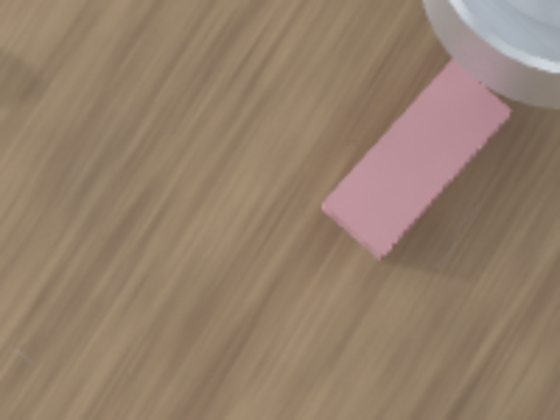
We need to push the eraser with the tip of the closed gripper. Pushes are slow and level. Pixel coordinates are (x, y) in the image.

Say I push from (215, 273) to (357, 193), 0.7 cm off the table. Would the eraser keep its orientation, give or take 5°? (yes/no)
yes
